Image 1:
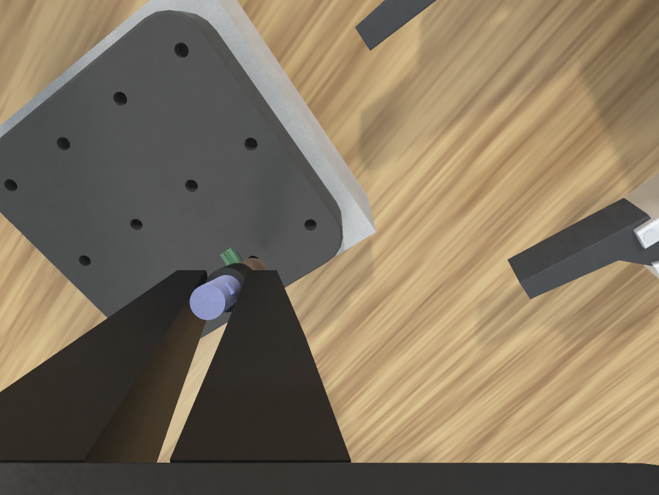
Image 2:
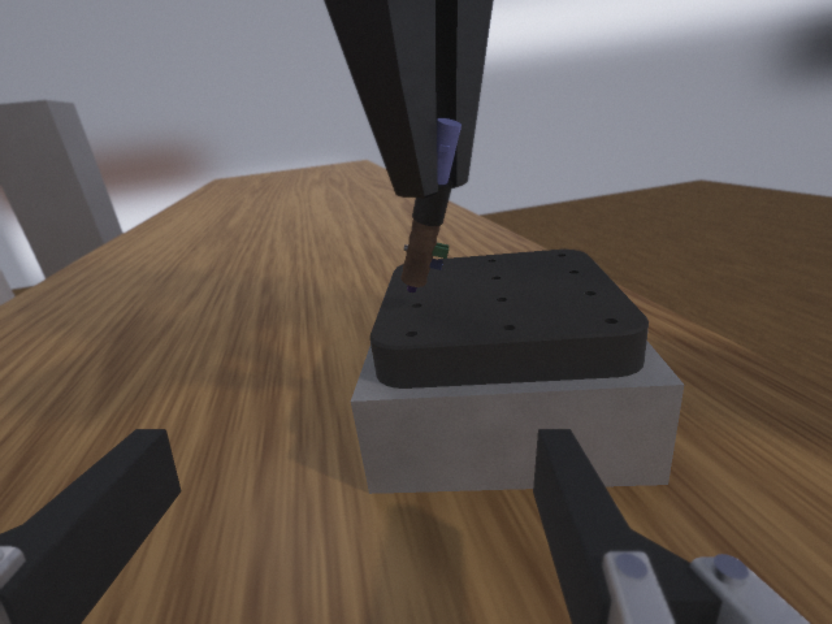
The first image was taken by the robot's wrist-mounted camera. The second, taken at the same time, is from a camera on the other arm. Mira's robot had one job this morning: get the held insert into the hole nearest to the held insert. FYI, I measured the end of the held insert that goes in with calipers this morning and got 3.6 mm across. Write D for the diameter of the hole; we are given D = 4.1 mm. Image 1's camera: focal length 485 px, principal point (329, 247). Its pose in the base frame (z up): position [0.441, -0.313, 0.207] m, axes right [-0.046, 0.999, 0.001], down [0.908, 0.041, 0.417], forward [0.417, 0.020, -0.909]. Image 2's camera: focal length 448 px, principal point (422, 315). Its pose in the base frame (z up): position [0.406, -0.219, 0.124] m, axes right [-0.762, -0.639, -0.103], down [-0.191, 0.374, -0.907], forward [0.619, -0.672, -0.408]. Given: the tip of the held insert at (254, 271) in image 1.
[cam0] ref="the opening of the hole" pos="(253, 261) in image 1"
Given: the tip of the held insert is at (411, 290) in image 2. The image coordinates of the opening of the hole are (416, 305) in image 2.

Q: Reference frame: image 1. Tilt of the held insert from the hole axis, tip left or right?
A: right
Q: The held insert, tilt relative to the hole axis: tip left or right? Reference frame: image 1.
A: right
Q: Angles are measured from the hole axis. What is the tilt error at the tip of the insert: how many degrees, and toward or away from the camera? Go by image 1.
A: 20° away from the camera
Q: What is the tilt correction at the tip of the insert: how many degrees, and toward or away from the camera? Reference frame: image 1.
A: 20° toward the camera
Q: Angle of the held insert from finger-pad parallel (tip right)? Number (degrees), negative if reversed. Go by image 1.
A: 0
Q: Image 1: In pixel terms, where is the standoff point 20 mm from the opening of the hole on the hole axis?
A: (244, 289)
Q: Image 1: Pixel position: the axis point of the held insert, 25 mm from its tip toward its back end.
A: (240, 280)
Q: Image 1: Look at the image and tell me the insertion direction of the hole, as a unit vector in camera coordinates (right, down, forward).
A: [0.00, -0.42, 0.91]
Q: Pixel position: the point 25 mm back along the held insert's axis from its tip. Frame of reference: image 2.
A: (424, 231)
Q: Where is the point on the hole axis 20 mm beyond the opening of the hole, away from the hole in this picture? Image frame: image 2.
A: (411, 256)
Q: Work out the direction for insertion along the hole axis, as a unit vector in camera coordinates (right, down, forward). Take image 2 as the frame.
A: [0.10, 0.91, 0.41]
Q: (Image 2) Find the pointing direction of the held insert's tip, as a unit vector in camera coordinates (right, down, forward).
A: [-0.20, 0.78, 0.59]
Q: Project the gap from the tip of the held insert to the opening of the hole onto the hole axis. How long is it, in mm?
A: 7.0 mm
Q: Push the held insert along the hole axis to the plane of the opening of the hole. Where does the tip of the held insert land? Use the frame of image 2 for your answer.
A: (413, 306)
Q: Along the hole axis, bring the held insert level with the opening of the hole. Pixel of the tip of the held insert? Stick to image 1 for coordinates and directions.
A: (257, 262)
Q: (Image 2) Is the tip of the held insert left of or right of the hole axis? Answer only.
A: left
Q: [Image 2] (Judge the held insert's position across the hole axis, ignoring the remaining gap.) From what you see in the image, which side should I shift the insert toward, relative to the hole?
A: The right
